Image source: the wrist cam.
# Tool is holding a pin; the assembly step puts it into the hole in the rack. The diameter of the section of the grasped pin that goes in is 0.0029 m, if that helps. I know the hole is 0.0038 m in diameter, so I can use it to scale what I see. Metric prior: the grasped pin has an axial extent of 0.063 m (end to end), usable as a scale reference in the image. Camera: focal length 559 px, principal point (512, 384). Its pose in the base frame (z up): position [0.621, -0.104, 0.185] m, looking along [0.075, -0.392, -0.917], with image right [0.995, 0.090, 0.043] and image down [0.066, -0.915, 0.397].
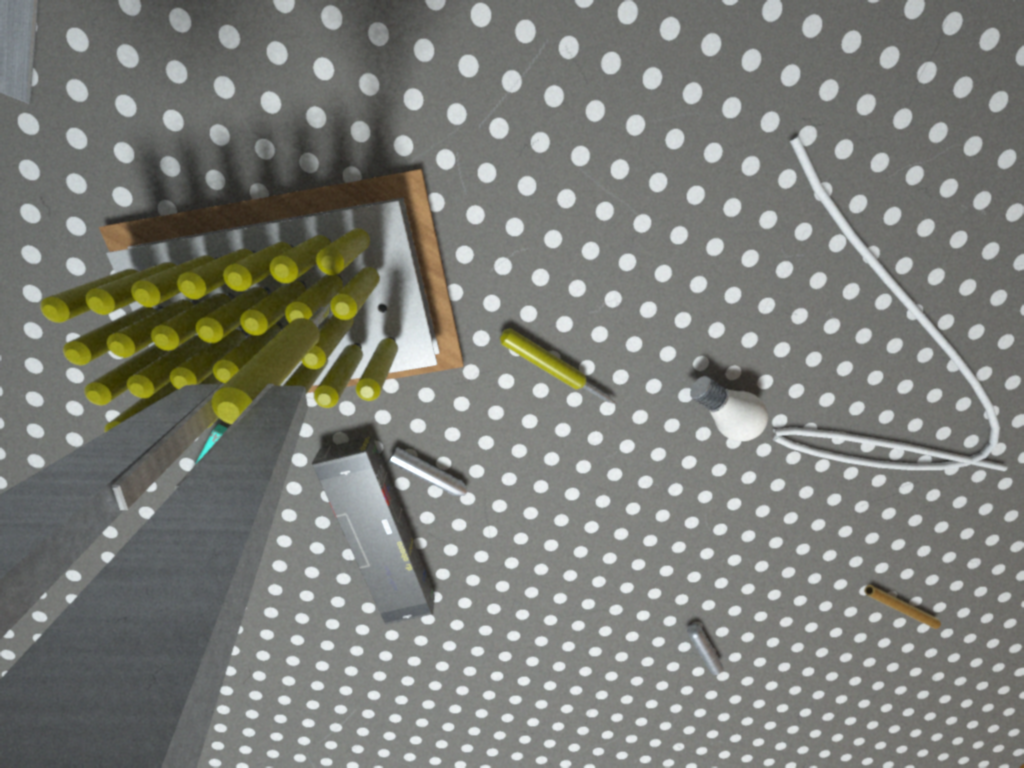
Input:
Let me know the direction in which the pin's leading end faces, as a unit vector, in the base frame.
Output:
[0.04, 0.04, -1.00]
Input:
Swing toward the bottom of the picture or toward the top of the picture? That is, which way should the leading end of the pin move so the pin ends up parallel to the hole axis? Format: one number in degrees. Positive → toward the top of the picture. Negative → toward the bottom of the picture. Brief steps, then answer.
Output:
Leading end at (328, 307)
50 mm back along its center line: (256, 381)
If it were straight, that would be at (265, 373)
The difference has a component of 8.6 px toward the bottom of the picture
At about 4.55 px/mm, that's 8.6 / 4.55 = 1.9 mm
Its rear end leans asin(1.9 / 50) = 2° that way, so its leading end points toward the top of the picture
=> -2
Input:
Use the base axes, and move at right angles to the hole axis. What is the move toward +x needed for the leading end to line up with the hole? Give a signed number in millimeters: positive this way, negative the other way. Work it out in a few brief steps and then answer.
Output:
Move to the right ≈ 4.6 mm, along [1.00, 0.09, 0.00]
Move toward the bottom of the picture ≈ 15.9 mm, along [0.09, -1.00, 0.00]
x: 4.6 × 1.0 + 15.9 × 0.09 = 6.0 mm
=> 6.0
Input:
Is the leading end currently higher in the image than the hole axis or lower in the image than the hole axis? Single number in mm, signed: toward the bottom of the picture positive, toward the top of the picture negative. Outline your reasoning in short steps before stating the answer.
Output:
Leading end at (328, 307), hole at (382, 308)
Gap along the axis ≈ 55.8 mm
Pushed straight in, it lands at (366, 267)
Its miss has a component of 41.0 px toward the top of the picture
Scale that way ≈ 2.57 px/mm
Offset = 41.0 / 2.57 = 16.0 mm
=> -16.0
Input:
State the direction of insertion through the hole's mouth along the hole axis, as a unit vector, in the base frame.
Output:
[0.00, 0.00, -1.00]
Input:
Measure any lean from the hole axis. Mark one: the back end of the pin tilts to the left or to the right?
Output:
left
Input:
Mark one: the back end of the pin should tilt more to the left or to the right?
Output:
right
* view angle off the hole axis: 19°
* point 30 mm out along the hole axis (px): (367, 332)
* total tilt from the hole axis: 3°
